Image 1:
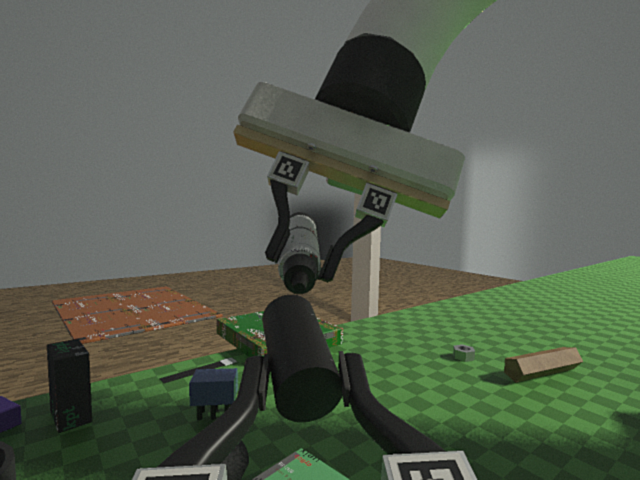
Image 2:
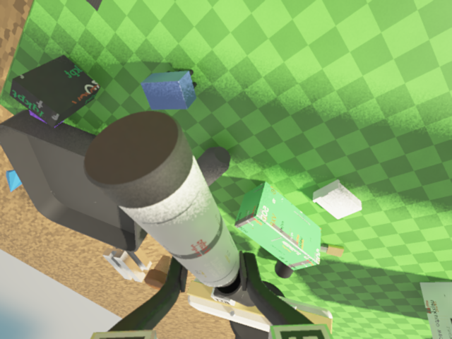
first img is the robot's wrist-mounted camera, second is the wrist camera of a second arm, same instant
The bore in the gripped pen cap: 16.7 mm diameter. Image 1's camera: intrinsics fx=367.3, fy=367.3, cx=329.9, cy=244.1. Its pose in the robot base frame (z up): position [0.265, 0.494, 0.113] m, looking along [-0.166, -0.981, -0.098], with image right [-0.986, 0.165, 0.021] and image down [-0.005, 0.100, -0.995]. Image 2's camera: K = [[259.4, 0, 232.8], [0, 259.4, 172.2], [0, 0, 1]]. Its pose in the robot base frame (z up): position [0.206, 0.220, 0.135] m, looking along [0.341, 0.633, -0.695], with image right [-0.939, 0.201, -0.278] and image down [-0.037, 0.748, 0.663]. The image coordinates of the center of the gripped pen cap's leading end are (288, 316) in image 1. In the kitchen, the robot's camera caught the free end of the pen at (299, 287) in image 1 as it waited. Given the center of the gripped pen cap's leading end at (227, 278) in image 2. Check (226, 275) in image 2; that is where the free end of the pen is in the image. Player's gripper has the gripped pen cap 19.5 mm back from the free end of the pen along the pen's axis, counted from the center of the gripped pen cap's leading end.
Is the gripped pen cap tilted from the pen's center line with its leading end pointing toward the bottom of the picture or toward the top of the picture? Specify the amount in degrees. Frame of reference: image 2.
down, 1°
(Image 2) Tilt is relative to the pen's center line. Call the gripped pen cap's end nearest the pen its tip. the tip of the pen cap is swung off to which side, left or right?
left
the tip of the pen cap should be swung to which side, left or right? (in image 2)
right
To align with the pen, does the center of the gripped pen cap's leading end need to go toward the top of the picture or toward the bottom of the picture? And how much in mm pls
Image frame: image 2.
down, 3.8 mm
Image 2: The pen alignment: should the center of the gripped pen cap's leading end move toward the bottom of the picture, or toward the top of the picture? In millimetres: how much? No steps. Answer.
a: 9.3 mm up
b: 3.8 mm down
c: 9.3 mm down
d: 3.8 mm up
b
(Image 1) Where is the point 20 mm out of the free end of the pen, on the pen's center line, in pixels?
(299, 310)
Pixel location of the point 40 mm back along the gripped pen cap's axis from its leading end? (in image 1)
(310, 395)
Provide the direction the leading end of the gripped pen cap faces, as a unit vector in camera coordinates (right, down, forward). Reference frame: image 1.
[-0.25, -0.37, 0.89]
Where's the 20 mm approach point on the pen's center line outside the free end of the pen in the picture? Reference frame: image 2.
(233, 285)
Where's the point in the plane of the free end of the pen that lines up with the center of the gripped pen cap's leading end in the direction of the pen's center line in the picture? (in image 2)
(220, 268)
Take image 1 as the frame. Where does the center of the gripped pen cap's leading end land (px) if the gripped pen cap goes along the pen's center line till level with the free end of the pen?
(289, 294)
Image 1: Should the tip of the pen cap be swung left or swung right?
It should be swung right.
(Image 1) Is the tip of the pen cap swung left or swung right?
It's swung left.
